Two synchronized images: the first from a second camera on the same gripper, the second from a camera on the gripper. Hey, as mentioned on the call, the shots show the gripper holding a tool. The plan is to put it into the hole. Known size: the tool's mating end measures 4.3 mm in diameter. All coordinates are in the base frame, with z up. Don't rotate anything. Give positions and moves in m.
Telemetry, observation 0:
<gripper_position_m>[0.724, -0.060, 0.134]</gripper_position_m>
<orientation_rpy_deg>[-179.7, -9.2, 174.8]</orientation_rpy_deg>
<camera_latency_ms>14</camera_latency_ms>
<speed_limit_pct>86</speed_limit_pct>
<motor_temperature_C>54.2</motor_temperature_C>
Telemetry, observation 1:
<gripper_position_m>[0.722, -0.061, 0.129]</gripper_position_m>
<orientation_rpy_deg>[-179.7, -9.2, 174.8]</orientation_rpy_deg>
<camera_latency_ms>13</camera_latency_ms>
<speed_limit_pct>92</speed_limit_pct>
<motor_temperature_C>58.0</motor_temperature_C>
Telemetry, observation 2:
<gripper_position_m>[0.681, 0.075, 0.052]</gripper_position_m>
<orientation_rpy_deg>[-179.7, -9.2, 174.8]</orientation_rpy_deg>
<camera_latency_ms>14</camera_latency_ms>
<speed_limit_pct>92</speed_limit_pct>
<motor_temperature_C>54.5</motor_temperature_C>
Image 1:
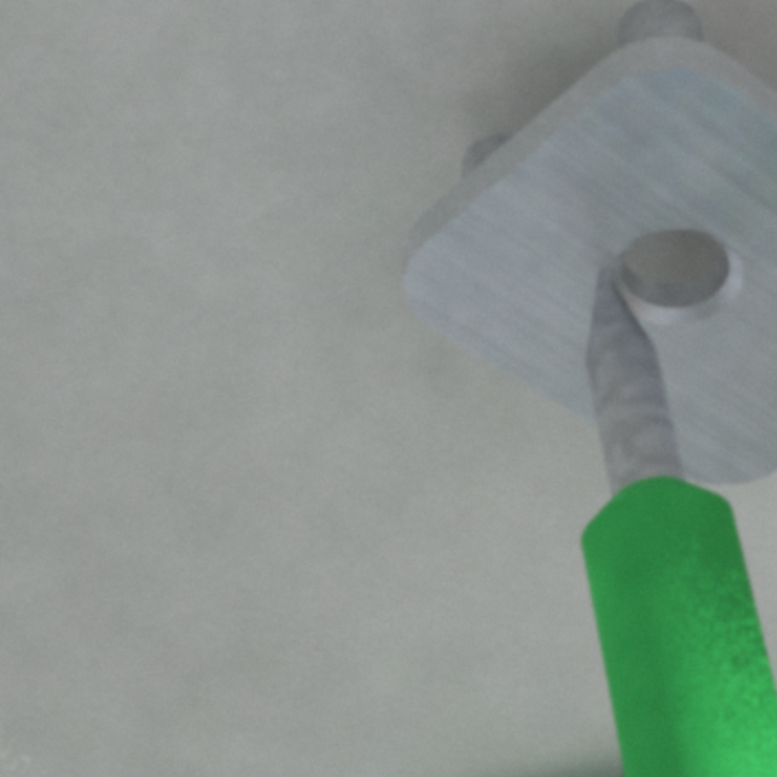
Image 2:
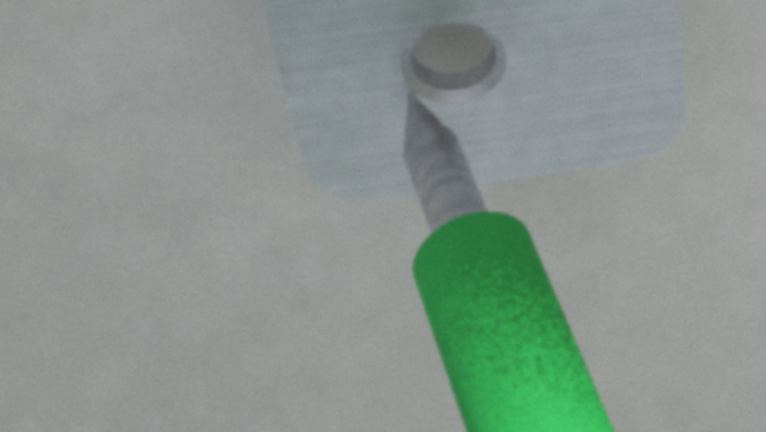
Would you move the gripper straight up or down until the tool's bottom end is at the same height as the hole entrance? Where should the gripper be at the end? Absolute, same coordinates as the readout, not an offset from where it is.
[0.681, 0.075, 0.052]

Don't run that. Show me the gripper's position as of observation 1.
[0.722, -0.061, 0.129]
